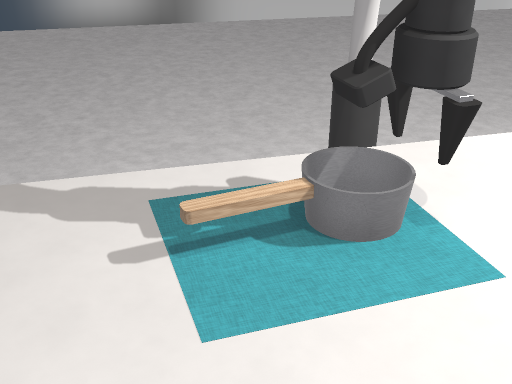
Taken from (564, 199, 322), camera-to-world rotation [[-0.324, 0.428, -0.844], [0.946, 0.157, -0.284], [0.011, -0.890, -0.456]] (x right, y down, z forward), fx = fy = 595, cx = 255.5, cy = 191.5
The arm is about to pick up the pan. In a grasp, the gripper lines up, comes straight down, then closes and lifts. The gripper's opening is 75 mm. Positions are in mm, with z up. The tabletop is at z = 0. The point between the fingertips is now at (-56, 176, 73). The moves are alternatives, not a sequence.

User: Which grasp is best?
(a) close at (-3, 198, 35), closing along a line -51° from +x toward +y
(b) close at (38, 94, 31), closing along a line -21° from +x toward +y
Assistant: (b)
